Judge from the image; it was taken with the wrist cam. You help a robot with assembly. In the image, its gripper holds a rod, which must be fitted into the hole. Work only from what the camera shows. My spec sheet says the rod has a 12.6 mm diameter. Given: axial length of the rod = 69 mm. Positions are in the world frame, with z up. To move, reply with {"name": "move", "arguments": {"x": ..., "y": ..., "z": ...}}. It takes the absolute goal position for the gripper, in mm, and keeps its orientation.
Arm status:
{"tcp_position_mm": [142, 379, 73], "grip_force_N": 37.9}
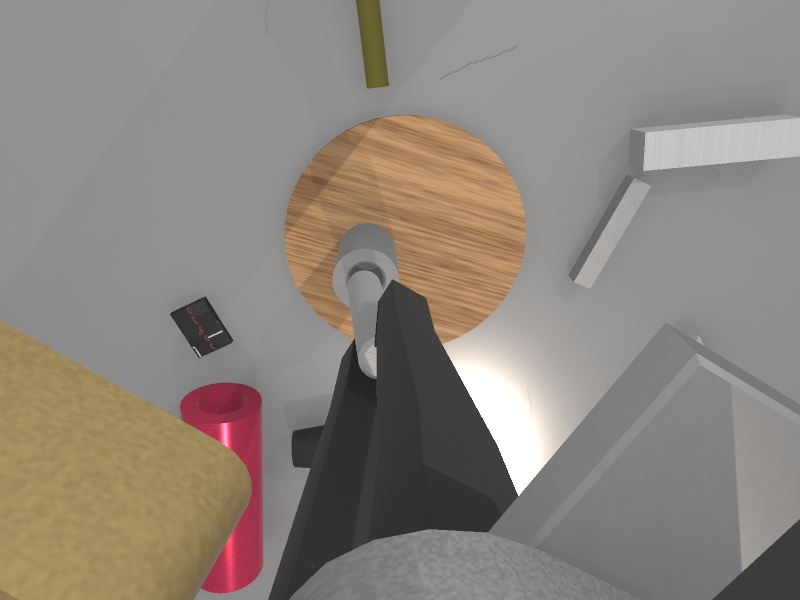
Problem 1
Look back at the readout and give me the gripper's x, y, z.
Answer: [142, 379, 73]

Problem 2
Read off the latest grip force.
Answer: 37.9 N
